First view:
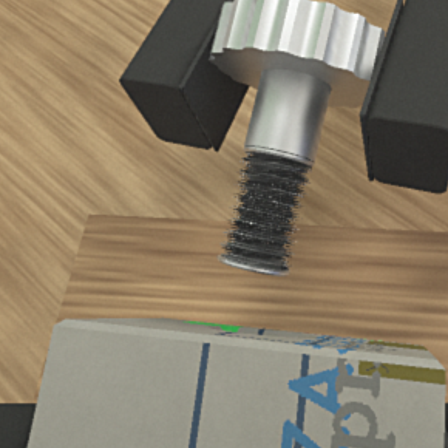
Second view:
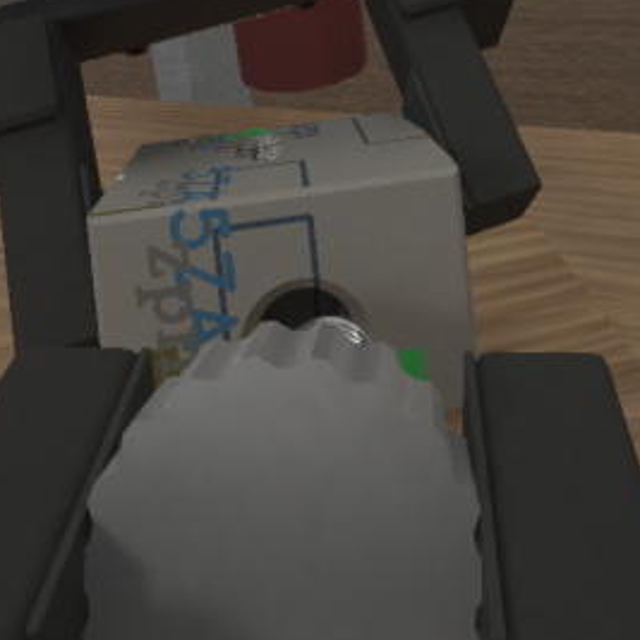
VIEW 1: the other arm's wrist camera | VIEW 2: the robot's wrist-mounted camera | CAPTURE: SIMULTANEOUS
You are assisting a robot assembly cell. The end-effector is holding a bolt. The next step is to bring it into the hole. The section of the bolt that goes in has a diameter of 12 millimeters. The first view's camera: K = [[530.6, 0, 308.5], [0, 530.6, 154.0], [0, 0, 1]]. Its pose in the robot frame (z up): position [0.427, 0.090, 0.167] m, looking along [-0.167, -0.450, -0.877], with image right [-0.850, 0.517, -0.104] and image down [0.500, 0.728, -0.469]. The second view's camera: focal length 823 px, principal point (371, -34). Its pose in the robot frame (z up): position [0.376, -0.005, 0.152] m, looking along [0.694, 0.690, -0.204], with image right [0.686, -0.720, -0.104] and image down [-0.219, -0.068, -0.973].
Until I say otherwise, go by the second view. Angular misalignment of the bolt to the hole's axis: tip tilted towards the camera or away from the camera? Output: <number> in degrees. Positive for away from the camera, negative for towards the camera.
7
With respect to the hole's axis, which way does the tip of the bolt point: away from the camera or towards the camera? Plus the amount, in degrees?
away, 7°
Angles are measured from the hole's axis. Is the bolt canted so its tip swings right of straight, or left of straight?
Right
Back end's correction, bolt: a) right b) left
a
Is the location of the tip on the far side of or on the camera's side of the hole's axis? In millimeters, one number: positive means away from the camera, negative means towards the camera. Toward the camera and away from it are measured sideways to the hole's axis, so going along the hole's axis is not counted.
-1
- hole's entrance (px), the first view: (263, 332)
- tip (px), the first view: (253, 268)
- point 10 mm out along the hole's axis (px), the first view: (270, 265)
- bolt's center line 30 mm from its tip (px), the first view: (295, 84)
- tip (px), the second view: (330, 367)
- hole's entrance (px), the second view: (306, 344)
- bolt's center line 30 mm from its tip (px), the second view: (297, 506)
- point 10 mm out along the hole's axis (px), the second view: (309, 383)
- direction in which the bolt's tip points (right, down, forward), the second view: [0.04, 0.12, 0.99]
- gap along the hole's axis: 9 mm
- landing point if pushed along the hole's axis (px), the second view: (325, 332)
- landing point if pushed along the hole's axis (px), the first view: (245, 330)
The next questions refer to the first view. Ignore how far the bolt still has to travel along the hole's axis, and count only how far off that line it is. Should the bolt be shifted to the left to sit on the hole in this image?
No
